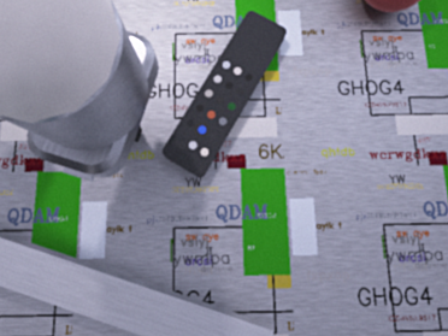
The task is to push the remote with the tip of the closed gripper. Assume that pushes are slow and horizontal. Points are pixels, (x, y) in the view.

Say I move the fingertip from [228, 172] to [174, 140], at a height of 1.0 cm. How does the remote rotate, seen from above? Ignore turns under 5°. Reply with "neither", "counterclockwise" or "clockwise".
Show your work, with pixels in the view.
In the view, it goes mostly left.
The center of mass is at [226, 91].
The push's line passes below the center of mass.
Pushing left, below the center of mass, turns it clockwise.
Answer: clockwise
